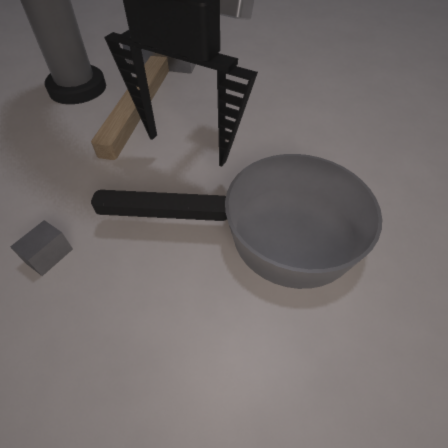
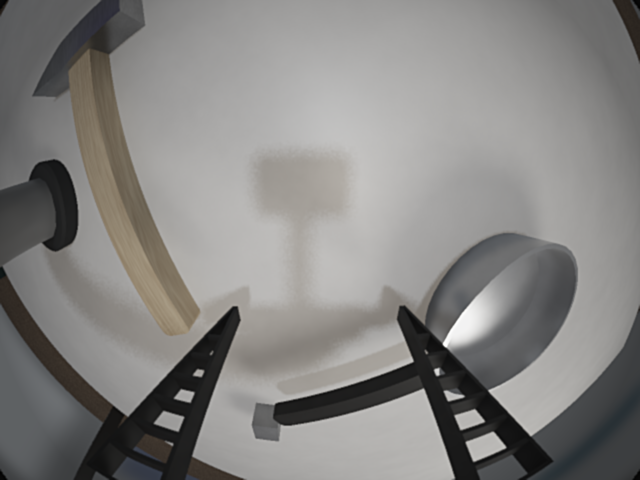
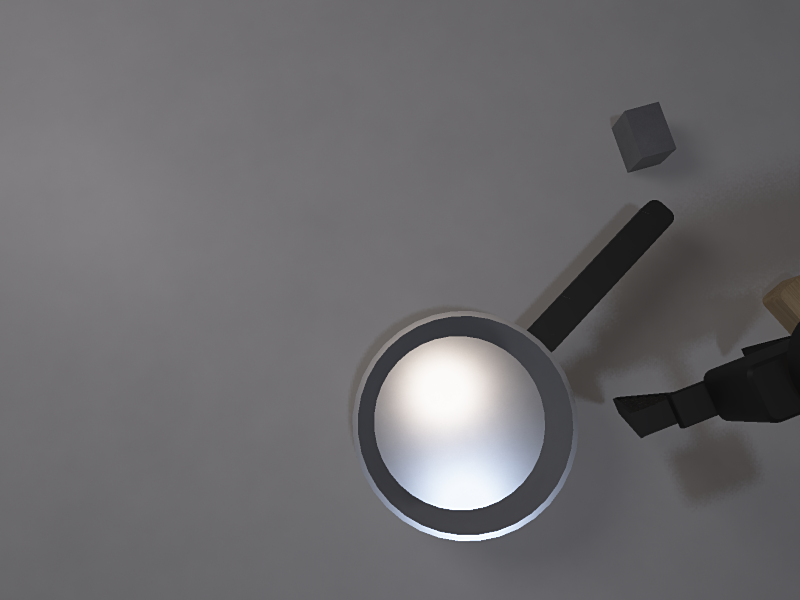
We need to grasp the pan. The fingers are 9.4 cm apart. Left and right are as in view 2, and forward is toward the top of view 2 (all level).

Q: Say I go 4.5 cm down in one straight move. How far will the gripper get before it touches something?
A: About 3.4 cm
